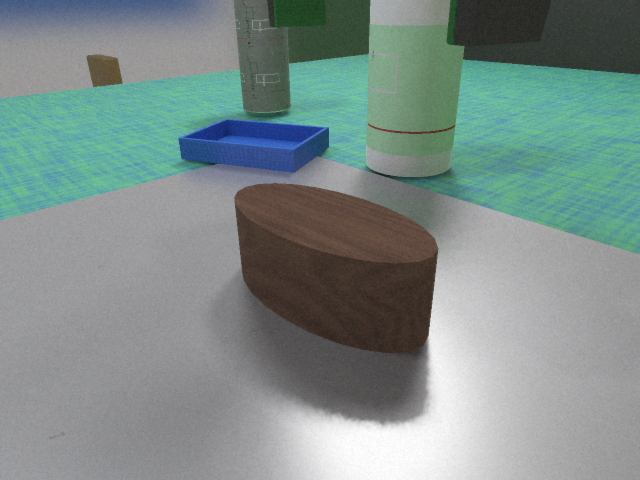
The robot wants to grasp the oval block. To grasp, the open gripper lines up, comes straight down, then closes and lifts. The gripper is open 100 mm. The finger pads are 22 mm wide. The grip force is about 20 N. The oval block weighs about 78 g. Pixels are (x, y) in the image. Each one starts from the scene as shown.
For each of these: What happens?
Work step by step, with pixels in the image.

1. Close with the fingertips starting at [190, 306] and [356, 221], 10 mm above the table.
Way in: clear.
The fingers overlap it by 27 mm from their tips.
Width at the pads: 45 mm
Once gripped, the pads press on it about 5° from head-on.
Weight: about 78 g
Center of mass: [324, 256], 23 mm horizontally from the middle of where it's gripped
The pads can hold that.
Answer: It's held firmly, and lifts cleanly.

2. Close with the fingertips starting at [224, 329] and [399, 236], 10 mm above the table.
Way in: clear.
The fingers overlap it by 27 mm from their tips.
Width at the pads: 46 mm
Once gripped, the pads press on it head-on.
Weight: about 78 g
Center of mass: [324, 256], 1 mm horizontally from the middle of where it's gripped
The pads can hold that.
Answer: It's held firmly, and lifts cleanly.

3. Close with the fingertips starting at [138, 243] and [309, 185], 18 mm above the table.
Way in: clear.
Between the pads: nothing. They close 6 mm to the side of it.
Answer: The fingers miss it, and close on air.

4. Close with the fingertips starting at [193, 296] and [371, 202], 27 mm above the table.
Way in: clear.
The fingers overlap it by 9 mm from their tips.
Width at the pads: 46 mm
Once gripped, the pads press on it head-on.
Weight: about 78 g
Center of mass: [324, 256], 6 mm horizontally from the middle of where it's gripped
The pads can hold that.
Answer: It's held firmly, and lifts cleanly.

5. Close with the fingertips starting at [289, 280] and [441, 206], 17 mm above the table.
Way in: a finger hits the oval block at [267, 225].
Answer: A finger hits the oval block on the way in.
